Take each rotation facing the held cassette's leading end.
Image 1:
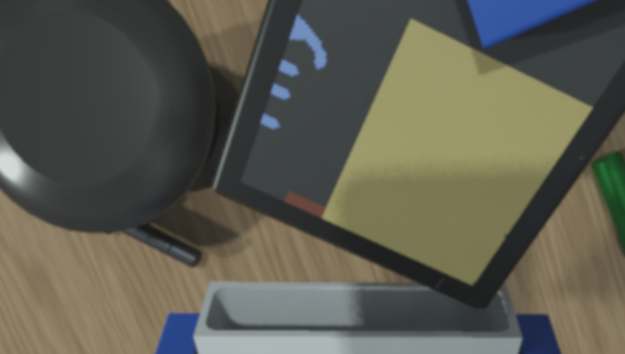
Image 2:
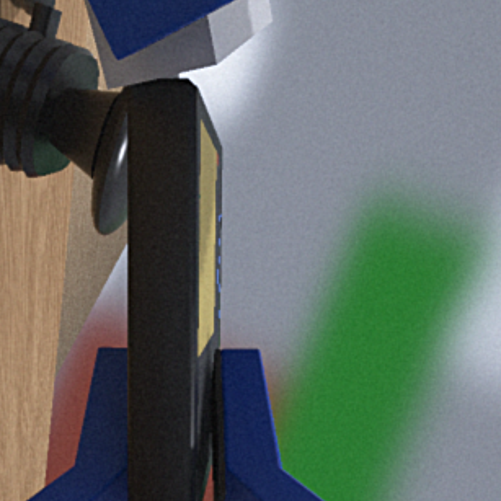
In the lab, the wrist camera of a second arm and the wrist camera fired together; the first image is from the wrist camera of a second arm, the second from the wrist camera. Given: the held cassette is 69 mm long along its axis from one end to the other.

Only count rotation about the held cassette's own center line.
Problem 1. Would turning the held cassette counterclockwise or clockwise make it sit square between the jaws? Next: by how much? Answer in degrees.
7.6° counterclockwise
